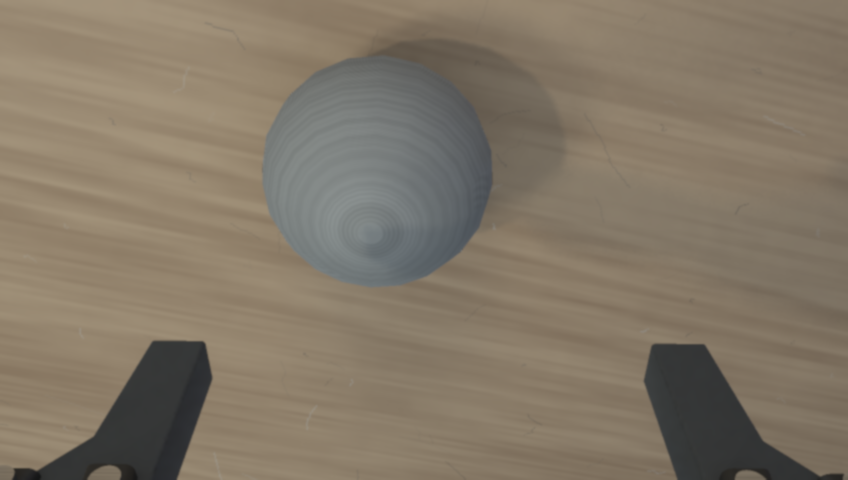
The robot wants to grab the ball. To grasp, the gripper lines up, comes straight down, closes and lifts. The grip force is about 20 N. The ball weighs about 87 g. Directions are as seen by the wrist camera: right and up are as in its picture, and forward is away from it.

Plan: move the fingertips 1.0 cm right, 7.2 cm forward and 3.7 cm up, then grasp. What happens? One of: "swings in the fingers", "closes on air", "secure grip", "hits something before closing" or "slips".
hits something before closing

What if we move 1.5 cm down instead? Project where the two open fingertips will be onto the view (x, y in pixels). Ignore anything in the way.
[209, 443] and [647, 447]

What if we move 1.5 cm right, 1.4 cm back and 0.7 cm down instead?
[277, 420] and [768, 423]

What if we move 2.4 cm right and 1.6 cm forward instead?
[349, 348] and [741, 350]

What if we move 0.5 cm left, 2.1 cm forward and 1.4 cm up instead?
[213, 277] and [594, 279]
